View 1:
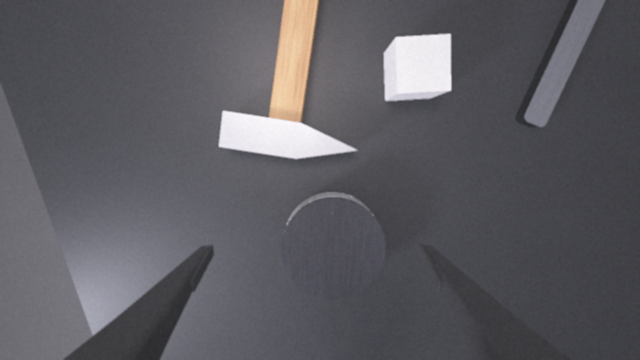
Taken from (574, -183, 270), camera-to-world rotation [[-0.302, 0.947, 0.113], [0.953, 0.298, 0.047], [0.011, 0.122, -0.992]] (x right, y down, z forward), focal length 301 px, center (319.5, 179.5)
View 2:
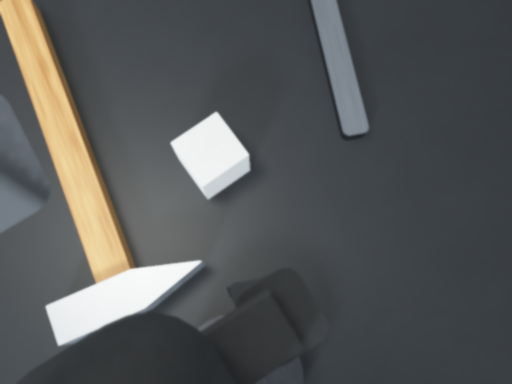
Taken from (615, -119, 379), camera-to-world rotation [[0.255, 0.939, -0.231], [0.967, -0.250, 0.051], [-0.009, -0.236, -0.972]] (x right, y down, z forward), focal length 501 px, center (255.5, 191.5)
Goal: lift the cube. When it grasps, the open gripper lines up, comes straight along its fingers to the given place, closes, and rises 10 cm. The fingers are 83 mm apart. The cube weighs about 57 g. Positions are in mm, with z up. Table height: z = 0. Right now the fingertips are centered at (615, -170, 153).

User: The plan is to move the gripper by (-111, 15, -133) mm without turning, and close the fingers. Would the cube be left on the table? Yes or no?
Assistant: Yes

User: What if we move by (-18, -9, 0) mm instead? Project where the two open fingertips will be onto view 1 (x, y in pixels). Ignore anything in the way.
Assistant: (203, 200) and (412, 199)

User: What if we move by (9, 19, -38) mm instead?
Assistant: (269, 249) and (423, 249)
